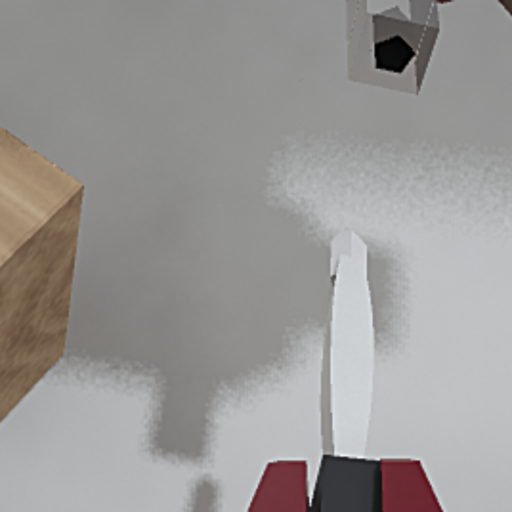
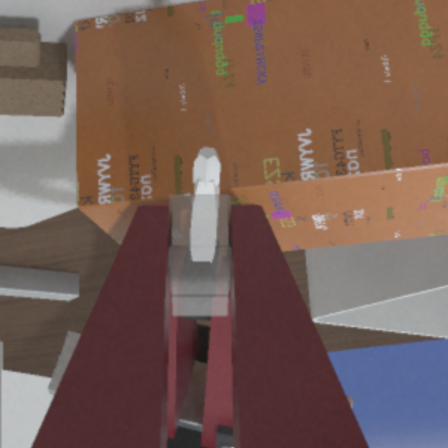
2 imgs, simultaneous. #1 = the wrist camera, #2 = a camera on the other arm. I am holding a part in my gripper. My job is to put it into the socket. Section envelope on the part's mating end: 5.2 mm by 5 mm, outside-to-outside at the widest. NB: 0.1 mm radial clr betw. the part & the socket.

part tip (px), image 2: (207, 152)
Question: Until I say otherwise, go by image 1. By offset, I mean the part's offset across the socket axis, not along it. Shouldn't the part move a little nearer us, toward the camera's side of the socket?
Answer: Yes
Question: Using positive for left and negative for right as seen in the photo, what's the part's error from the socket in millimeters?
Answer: +7.2 mm
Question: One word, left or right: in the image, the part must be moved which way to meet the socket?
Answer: right
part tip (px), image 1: (348, 237)
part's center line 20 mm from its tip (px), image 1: (346, 335)
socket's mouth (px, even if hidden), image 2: (200, 291)
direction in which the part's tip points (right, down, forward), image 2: [0.02, -0.50, -0.87]
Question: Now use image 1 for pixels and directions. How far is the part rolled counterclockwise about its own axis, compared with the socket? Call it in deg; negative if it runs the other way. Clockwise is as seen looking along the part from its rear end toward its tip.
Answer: 4
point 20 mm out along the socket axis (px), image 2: (200, 337)
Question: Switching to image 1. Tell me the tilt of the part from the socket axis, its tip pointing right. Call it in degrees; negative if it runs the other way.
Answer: 1
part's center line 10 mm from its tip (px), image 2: (206, 180)
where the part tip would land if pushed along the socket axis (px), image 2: (207, 152)
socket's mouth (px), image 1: (393, 54)
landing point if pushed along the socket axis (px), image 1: (348, 236)
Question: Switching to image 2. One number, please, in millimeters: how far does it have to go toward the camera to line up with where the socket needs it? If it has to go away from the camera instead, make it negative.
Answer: +30.1 mm
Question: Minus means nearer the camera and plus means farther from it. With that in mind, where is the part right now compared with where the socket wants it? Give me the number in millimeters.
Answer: +30.1 mm
